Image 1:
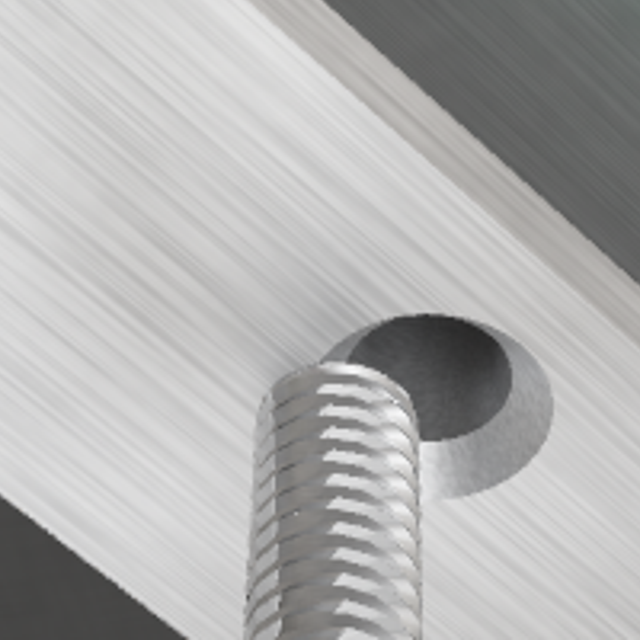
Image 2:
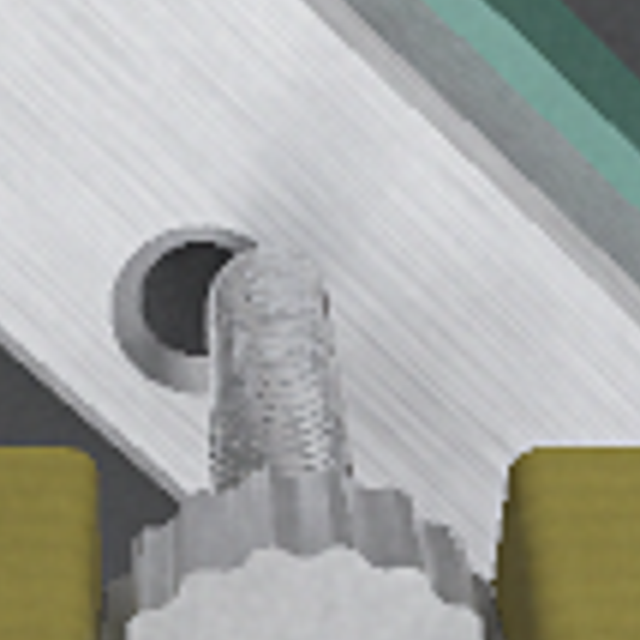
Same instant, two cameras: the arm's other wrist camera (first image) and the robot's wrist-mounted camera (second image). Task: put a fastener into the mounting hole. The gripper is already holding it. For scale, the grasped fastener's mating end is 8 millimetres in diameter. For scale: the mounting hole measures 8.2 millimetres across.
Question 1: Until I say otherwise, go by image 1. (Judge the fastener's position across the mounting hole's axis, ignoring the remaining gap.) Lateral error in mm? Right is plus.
-4.4 mm
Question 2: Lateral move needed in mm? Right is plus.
4.4 mm
